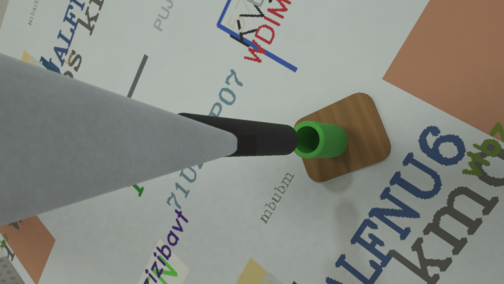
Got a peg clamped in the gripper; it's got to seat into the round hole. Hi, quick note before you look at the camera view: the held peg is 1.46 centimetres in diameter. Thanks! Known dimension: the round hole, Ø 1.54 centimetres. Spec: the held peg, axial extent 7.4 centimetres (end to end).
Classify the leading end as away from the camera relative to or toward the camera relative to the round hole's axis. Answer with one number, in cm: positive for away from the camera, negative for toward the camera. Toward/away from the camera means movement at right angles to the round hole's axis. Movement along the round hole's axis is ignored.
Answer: -0.42
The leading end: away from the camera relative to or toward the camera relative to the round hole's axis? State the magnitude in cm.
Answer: 0.42 cm toward
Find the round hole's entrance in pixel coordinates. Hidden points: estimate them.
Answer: (306, 139)
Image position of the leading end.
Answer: (285, 139)
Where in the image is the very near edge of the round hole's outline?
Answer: (319, 140)
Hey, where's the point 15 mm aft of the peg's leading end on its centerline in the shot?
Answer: (270, 139)
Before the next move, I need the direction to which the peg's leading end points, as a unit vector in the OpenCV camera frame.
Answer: [0.52, 0.01, 0.85]
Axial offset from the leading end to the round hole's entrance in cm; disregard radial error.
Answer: 3.47 cm
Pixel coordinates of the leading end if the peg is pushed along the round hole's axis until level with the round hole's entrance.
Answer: (313, 141)
